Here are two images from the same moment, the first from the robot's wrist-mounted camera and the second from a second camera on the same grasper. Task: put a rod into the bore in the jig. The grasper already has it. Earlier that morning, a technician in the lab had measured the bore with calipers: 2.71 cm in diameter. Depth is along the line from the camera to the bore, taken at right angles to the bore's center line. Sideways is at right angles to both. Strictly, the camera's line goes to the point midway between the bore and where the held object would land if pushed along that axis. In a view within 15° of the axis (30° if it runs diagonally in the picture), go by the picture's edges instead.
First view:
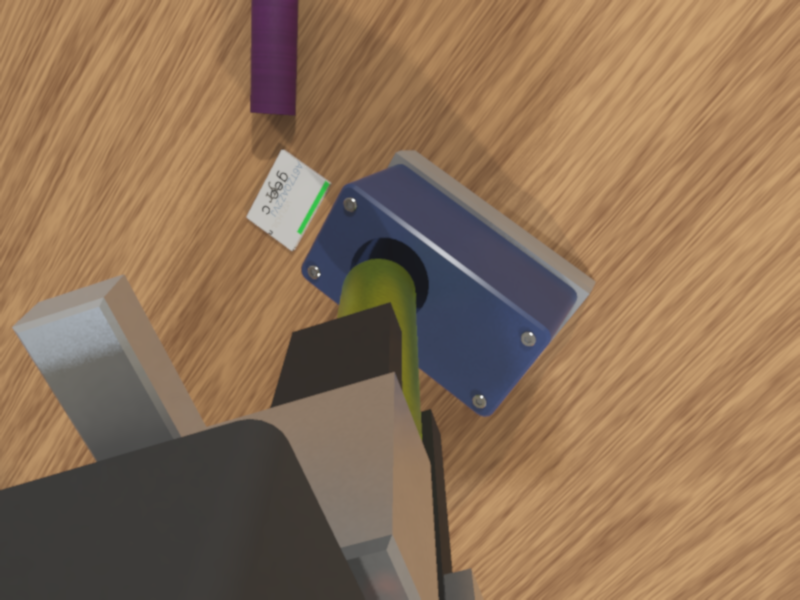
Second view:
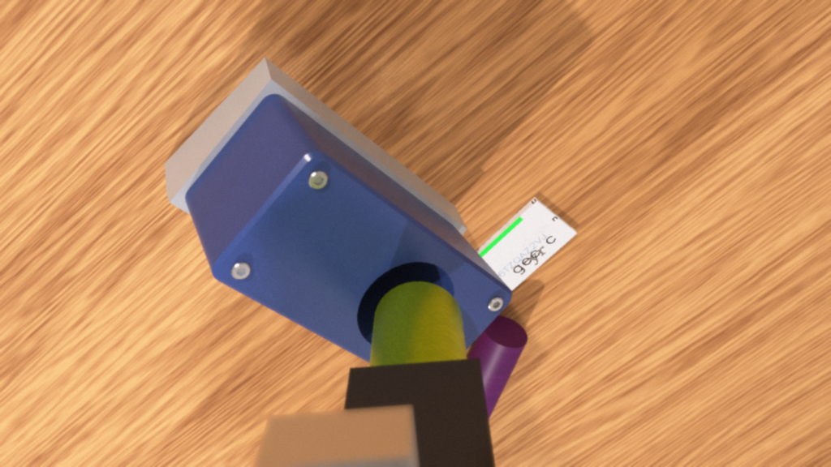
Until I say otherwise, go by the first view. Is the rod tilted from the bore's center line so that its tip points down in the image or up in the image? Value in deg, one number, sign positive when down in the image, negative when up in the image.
-18.5
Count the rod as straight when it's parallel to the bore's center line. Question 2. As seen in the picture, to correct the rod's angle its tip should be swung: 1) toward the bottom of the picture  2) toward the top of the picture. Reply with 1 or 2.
1
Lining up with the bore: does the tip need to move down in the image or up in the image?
up
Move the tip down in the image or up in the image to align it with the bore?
up
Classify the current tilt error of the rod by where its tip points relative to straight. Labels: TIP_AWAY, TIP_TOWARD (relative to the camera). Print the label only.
TIP_AWAY
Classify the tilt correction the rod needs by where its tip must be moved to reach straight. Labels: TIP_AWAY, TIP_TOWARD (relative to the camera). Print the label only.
TIP_TOWARD
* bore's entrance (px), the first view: (388, 279)
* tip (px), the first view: (378, 293)
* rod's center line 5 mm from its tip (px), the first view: (378, 300)
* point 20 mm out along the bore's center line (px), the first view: (358, 300)
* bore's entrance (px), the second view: (406, 307)
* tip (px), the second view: (418, 321)
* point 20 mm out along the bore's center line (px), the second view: (438, 353)
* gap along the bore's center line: 8.6 mm
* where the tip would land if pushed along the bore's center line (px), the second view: (405, 302)
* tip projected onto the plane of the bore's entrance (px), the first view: (390, 284)
